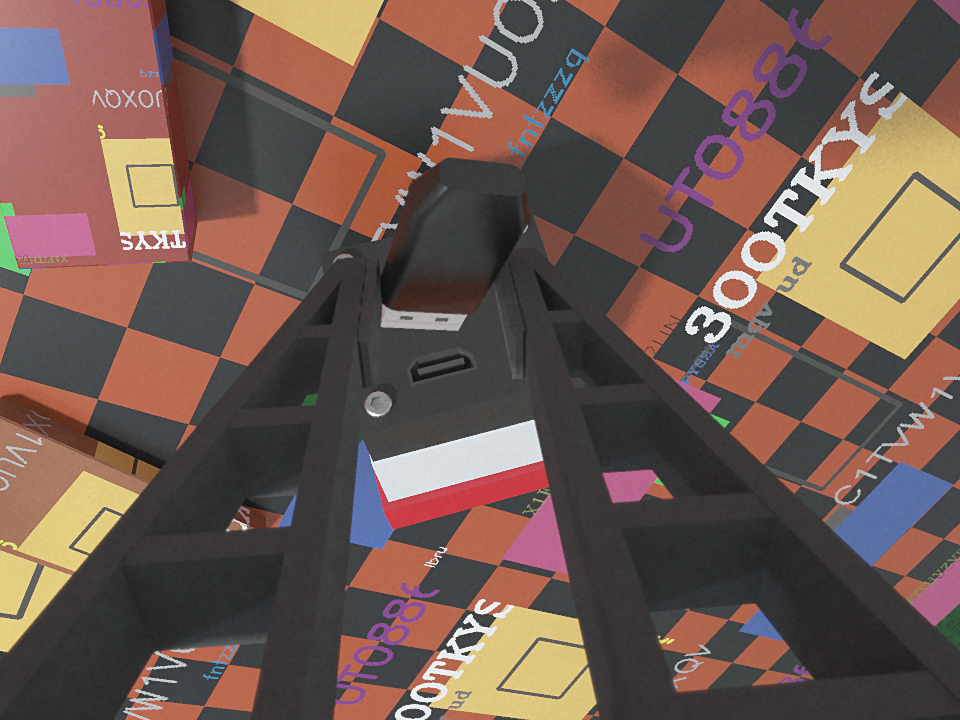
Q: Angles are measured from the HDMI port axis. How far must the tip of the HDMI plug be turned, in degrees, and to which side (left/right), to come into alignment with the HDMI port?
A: 14.8 degrees, right
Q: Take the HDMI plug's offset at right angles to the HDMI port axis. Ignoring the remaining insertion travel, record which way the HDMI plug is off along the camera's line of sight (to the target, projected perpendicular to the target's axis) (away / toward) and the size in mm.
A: Toward, 8.2 mm
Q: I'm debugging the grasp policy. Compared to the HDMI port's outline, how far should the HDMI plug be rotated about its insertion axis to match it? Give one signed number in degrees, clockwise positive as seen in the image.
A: -11.2°
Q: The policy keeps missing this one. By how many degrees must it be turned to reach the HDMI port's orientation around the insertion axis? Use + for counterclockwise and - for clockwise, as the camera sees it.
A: 11.2°
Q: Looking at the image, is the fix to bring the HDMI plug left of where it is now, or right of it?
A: The fix is to bring it right.
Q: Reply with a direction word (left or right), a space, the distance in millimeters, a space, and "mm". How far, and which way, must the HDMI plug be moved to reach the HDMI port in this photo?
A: right 3.6 mm
